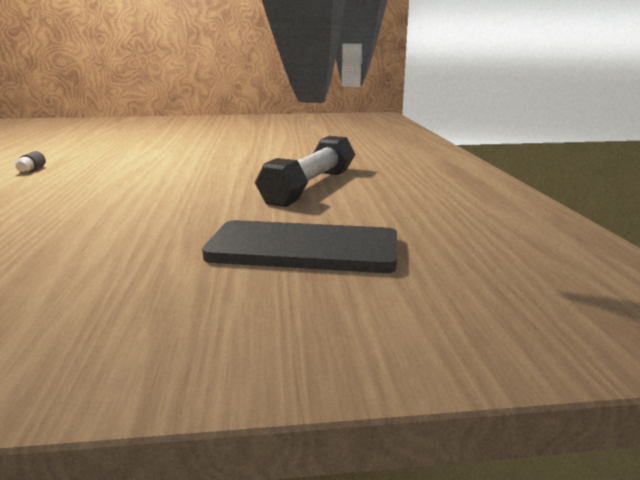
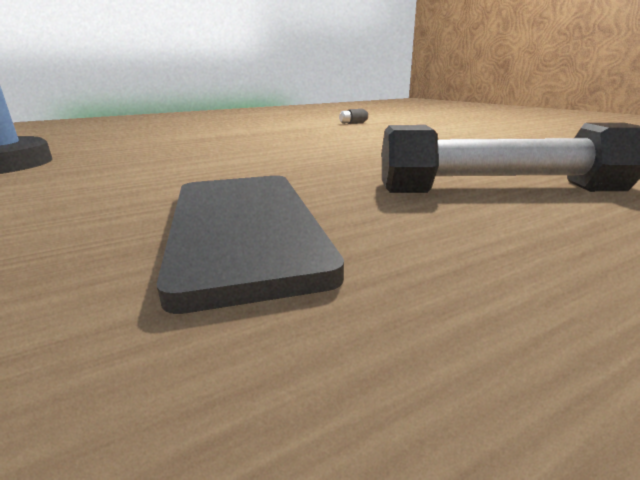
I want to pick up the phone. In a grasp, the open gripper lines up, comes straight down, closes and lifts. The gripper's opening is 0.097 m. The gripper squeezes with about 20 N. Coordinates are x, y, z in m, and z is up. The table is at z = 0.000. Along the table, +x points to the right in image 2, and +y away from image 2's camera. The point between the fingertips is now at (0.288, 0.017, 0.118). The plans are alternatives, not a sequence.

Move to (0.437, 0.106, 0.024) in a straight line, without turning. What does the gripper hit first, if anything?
The dumbbell

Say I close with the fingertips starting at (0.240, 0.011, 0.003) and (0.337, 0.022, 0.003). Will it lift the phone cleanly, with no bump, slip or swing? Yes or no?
Yes

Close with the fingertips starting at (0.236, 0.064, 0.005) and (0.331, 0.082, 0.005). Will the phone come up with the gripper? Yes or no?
Yes
